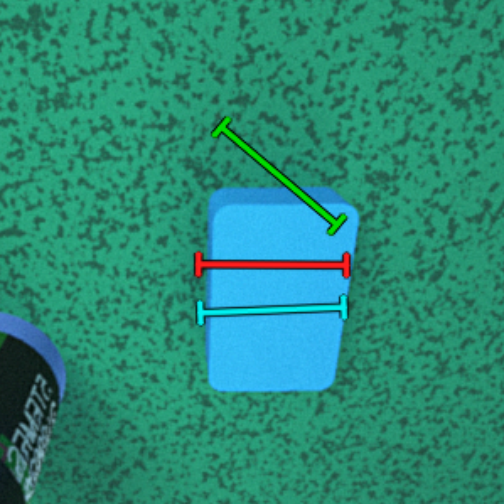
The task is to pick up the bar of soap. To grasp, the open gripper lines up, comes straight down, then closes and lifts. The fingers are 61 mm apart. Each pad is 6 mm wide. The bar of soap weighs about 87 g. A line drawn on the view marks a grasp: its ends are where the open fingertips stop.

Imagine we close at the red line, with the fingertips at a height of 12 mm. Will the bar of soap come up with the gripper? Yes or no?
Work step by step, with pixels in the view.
Open fingertips: (198, 264) and (346, 265)
Way in: clear.
The fingers overlap it by 12 mm from their tips.
Width at the pads: 53 mm
Once gripped, the pads press on it head-on.
Weight: about 87 g
Center of mass: (272, 292), 13 mm horizontally from the middle of where it's gripped
The pads can hold that.
Answer: Yes
